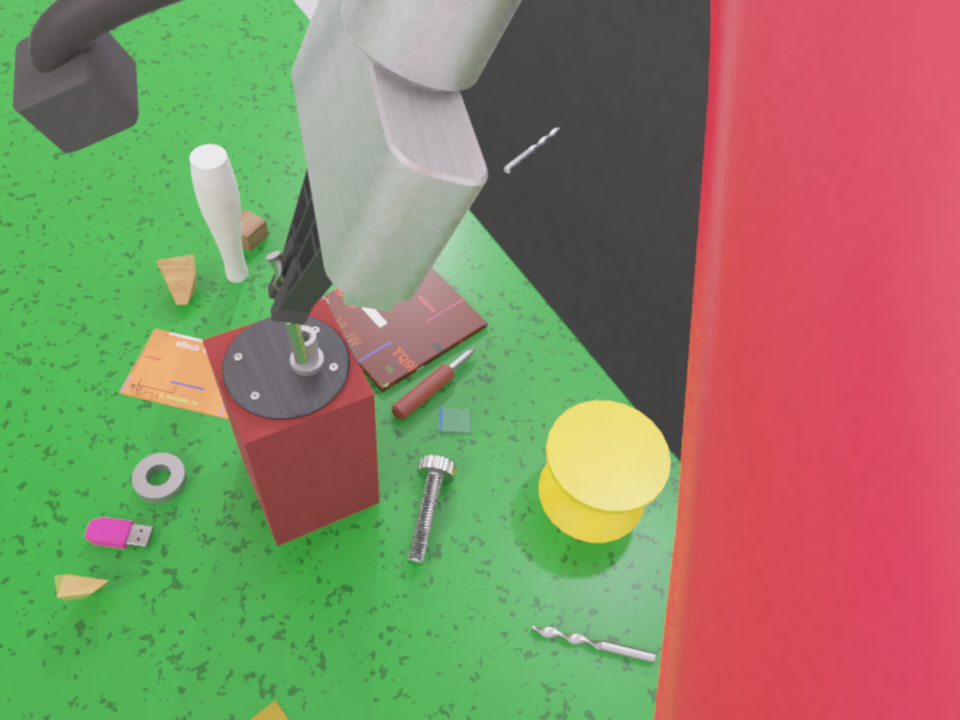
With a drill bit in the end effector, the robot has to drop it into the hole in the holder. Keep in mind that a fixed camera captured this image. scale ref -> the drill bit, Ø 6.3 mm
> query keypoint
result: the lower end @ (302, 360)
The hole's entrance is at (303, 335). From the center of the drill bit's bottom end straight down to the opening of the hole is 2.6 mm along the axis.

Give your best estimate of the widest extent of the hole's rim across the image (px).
15 px
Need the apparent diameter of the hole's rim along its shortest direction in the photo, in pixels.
12 px
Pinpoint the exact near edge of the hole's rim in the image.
(304, 341)
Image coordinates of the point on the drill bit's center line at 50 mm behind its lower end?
(282, 290)
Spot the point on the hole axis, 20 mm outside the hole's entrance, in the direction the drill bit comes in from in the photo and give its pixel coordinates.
(298, 310)
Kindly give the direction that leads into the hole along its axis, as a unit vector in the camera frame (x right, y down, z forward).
[-0.08, 0.56, 0.82]
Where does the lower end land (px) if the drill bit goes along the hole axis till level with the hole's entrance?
(302, 363)
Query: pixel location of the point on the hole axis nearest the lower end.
(302, 332)
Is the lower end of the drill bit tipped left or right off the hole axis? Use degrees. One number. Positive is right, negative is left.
3.3
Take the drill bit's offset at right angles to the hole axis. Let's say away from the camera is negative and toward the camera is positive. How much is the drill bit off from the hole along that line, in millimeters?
+16 mm
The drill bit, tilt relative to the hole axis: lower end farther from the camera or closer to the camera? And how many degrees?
closer, 2.0°
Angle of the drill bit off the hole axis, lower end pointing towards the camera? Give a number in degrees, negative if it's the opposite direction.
2.0
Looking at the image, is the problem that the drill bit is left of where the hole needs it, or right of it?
It's left of it.
